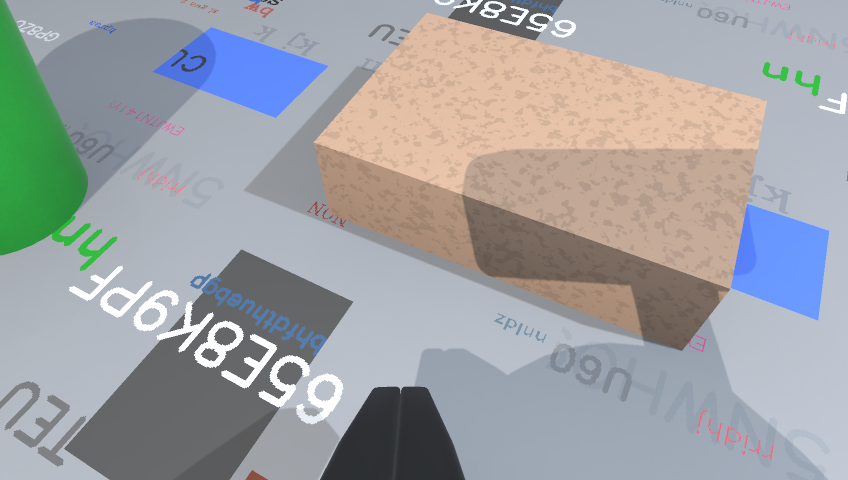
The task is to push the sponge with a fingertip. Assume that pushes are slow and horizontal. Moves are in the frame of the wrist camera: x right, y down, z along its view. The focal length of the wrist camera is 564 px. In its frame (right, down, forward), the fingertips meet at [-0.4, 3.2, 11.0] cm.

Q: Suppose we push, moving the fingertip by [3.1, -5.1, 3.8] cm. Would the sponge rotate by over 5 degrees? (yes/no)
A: no

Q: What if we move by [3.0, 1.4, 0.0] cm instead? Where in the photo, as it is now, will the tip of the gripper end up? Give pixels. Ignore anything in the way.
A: [557, 472]

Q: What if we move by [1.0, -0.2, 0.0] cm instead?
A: [453, 391]
